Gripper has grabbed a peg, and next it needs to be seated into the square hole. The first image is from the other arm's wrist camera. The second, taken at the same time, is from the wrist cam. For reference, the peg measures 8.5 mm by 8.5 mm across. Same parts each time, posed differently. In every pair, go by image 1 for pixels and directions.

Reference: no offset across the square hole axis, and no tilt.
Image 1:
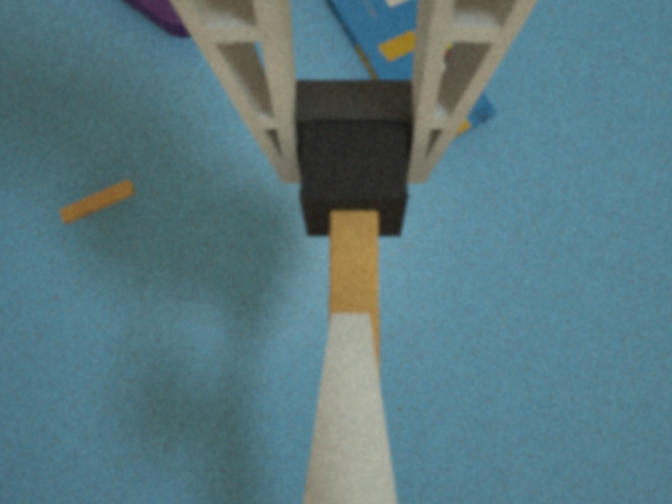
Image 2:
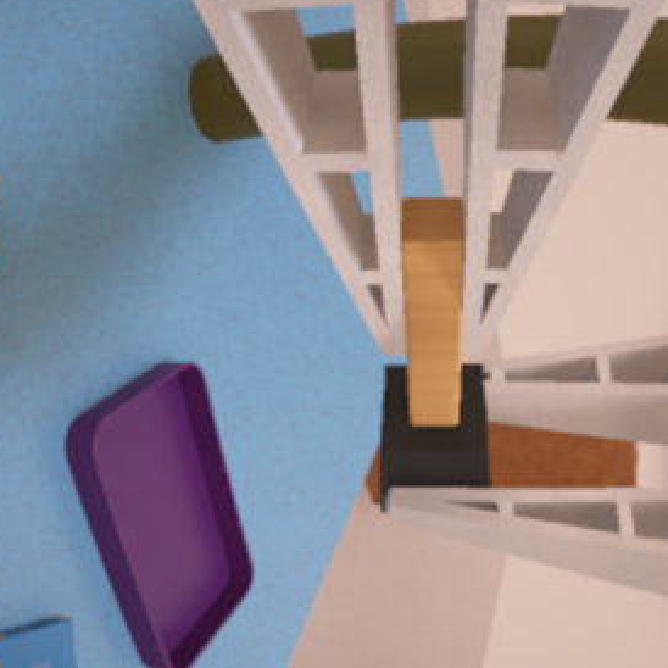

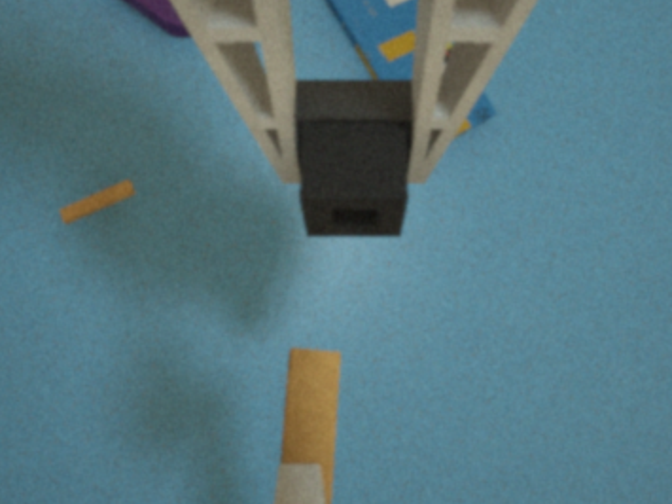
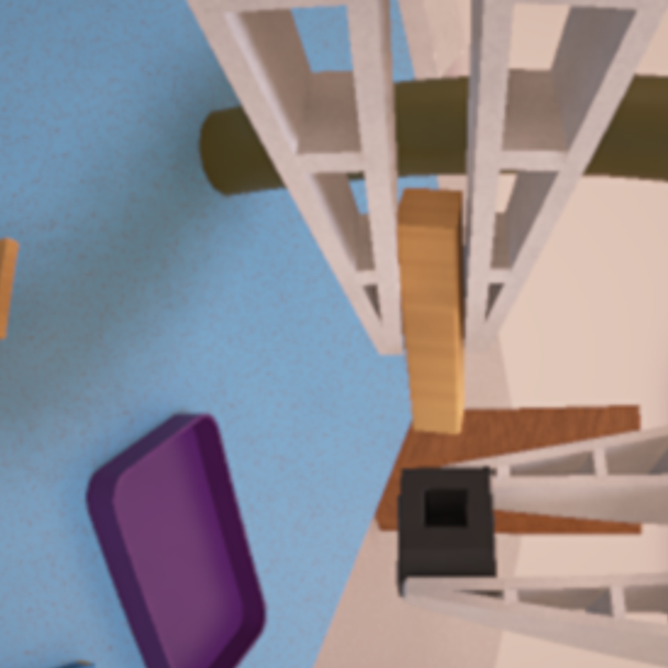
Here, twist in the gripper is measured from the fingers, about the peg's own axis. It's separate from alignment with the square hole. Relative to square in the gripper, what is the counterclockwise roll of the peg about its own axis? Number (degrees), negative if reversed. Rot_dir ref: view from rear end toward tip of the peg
-9
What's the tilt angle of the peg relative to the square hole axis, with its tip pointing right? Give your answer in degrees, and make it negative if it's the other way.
+3
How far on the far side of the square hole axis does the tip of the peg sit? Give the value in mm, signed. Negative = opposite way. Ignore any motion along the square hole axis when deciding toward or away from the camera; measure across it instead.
+1.3
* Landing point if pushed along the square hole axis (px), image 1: (316, 221)

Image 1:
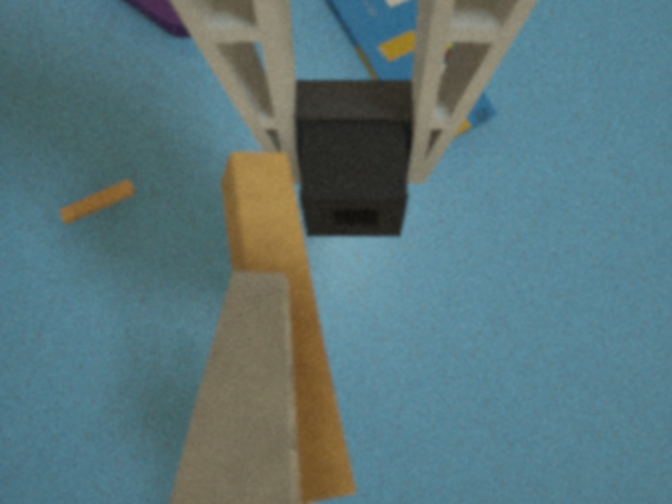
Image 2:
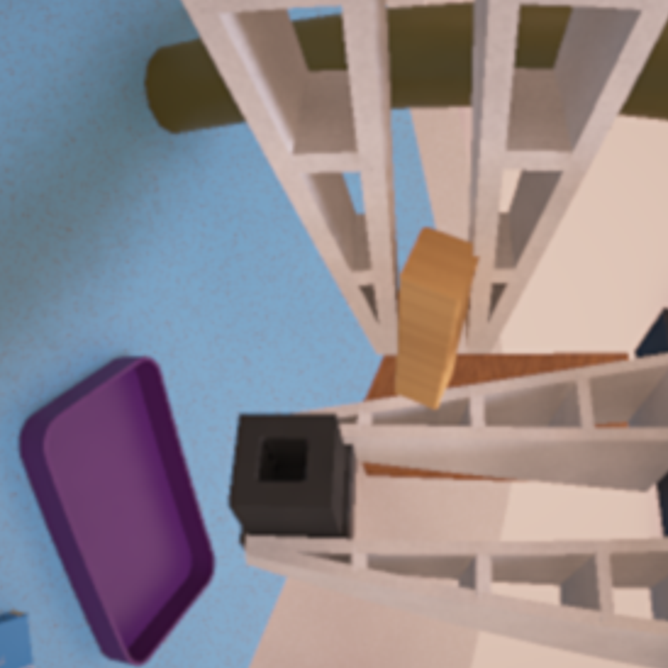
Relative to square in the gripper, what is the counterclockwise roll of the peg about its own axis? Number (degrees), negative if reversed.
-22
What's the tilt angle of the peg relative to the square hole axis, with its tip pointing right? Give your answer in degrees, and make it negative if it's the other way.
-12
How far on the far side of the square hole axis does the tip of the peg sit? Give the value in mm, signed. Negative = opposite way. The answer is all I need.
-24.0
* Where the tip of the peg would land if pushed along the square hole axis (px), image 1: (254, 154)
